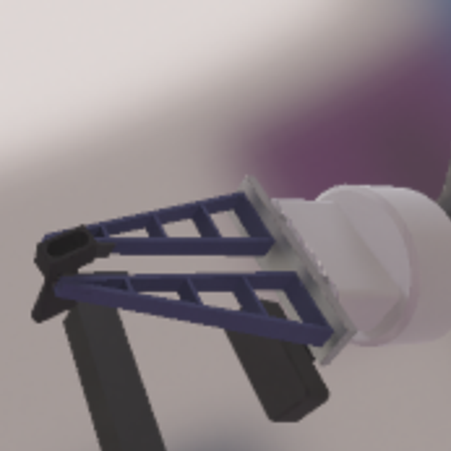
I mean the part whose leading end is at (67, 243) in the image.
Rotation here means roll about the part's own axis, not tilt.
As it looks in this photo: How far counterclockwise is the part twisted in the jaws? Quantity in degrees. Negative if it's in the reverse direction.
13.0
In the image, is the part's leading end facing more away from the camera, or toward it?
toward
